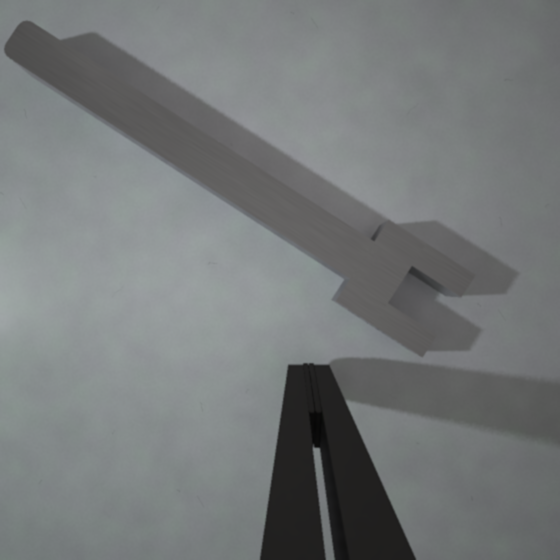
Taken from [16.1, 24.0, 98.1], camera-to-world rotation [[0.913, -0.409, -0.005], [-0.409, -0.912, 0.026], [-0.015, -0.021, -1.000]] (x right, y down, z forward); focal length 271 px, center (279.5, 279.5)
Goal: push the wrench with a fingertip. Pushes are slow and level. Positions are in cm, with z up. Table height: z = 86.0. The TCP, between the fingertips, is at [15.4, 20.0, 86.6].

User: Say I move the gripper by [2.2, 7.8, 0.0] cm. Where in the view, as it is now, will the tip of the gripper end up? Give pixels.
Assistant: [280, 190]

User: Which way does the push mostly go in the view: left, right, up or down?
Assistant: up

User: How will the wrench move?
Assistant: It slides, and turns counterclockwise by about 15° (seen from above).

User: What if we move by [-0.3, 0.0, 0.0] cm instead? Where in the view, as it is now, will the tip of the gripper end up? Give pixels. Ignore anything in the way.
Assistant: [301, 381]

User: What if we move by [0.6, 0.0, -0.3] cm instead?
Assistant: [319, 371]

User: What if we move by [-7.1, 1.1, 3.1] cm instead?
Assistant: [93, 472]

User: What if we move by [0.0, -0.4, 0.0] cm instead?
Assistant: [312, 388]

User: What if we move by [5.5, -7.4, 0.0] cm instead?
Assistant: [504, 489]

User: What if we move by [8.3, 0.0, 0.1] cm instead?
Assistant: [490, 297]
